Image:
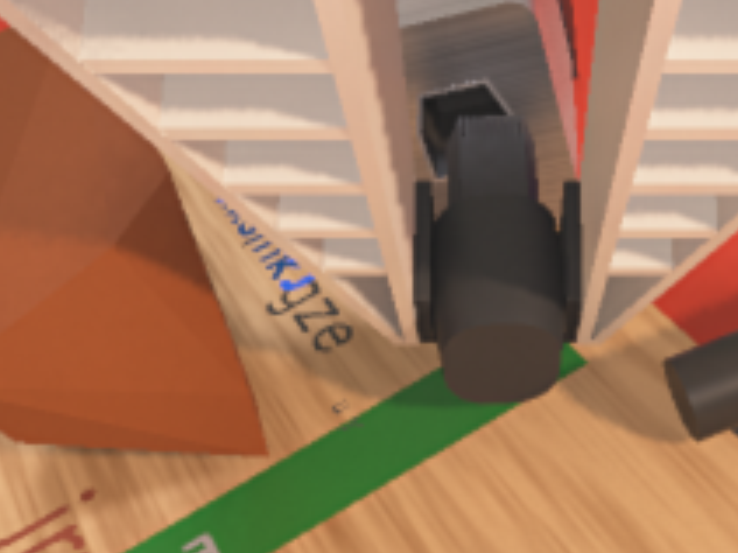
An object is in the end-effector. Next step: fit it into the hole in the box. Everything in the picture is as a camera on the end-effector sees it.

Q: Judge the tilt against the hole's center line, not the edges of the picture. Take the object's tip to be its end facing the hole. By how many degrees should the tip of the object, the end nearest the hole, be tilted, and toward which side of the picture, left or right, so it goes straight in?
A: 3° to the right

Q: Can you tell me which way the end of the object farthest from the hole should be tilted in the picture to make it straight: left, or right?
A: Left

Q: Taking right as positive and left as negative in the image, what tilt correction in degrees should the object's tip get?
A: 3°

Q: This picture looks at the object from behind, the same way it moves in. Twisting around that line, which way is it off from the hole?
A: Clockwise.

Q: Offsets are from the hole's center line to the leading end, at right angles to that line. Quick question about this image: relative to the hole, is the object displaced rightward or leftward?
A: It's displaced rightward.

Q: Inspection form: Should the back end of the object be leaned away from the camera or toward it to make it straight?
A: The back end should be leaned 9° toward the camera.

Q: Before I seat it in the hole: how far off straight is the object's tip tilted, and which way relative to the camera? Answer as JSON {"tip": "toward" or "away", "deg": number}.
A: {"tip": "toward", "deg": 9}
